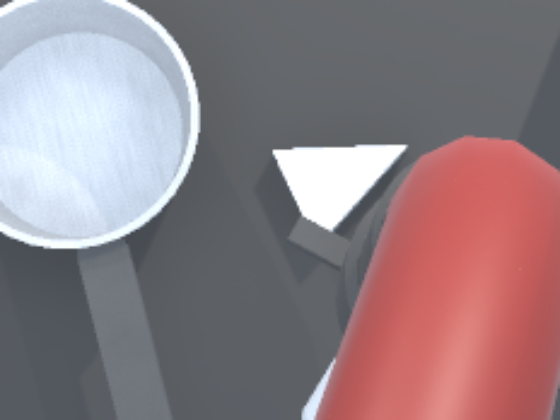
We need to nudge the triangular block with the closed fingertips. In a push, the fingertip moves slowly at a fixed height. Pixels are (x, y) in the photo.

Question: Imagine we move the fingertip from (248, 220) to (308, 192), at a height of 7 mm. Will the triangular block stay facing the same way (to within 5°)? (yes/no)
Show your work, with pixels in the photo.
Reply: In the photo, it goes mostly right.
The center of mass is at (332, 181).
The push's line passes through the center of mass.
Pushing right, through the center of mass, slides it with almost no turn.
Answer: yes
